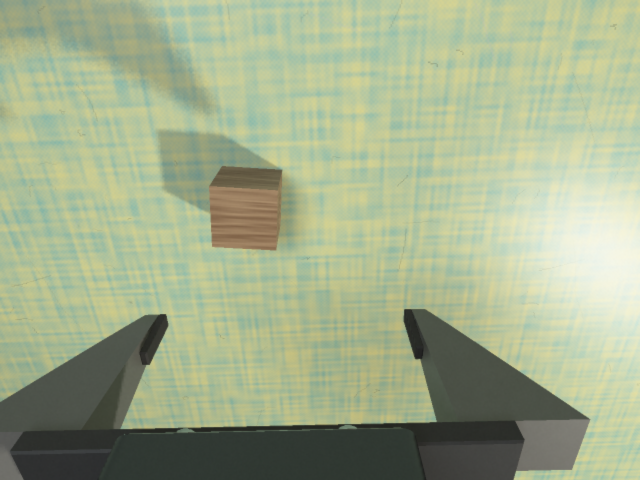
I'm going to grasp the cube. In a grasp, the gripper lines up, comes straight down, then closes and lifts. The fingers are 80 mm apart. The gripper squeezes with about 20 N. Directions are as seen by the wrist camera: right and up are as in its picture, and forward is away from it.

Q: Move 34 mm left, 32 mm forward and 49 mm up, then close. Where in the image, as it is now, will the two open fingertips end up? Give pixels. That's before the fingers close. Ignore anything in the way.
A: (112, 185) and (305, 181)

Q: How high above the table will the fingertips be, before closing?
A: 35 mm

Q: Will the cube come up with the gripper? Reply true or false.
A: false

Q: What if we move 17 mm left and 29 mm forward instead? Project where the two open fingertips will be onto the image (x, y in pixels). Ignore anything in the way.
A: (151, 306) and (348, 302)

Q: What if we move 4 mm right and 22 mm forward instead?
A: (198, 309) and (403, 304)
